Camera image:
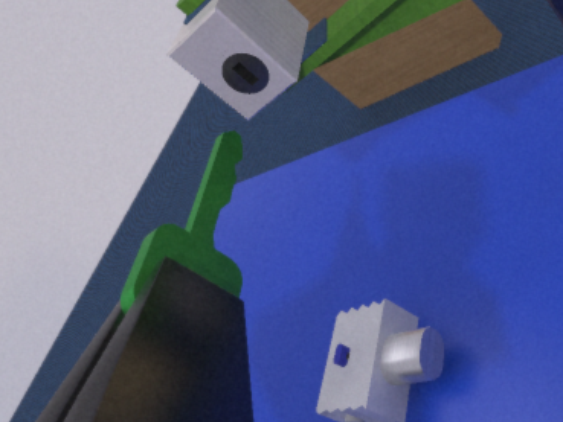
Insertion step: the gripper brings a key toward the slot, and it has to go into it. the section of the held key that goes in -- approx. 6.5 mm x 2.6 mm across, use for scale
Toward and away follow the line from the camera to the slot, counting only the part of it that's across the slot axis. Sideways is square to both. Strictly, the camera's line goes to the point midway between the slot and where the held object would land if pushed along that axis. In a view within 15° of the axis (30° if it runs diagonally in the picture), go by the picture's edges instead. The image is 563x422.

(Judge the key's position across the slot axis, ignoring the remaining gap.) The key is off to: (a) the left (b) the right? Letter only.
b
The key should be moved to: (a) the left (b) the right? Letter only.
a
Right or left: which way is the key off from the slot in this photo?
It's off to the right.
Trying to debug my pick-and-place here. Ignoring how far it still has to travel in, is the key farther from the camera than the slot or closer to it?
Closer
